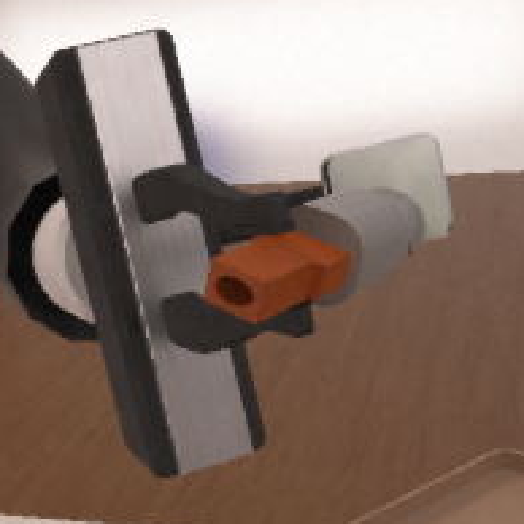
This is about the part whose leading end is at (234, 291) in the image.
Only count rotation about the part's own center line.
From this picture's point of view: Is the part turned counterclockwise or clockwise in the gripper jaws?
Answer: clockwise
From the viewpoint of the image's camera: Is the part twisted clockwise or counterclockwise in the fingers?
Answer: clockwise
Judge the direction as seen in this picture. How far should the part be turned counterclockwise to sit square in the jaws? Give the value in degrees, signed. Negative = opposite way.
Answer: 30
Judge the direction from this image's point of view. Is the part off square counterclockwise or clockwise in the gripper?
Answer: clockwise
